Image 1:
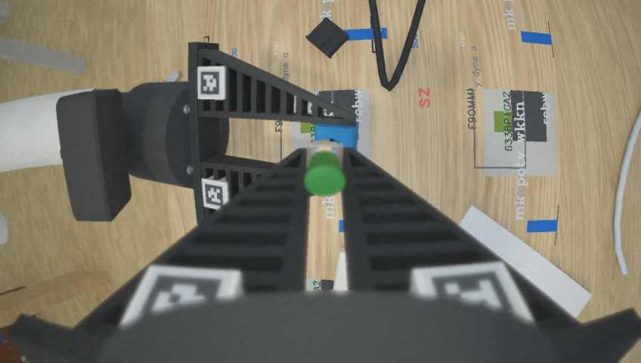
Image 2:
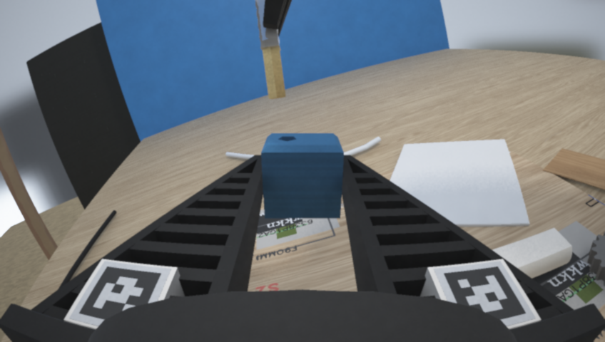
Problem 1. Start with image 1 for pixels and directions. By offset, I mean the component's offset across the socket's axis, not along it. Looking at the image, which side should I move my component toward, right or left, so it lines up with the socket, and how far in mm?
Right, 1 mm
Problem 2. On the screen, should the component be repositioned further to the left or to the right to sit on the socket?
It should be repositioned further to the right.
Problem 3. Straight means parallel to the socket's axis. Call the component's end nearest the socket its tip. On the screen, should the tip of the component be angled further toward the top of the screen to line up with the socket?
Yes
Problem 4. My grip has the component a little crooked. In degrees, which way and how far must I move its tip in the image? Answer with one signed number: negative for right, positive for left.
-11.6°
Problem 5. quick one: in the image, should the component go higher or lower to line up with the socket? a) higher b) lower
b
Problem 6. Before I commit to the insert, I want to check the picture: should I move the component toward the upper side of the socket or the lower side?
Move it toward the lower side in the picture.
